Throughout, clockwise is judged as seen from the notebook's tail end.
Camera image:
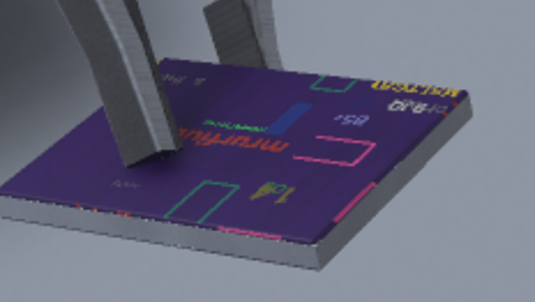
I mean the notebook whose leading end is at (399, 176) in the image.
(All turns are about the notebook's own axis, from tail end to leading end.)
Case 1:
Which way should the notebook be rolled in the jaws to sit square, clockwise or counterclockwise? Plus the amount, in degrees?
counterclockwise, 29°
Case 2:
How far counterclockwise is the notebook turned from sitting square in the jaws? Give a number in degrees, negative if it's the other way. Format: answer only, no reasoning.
-29
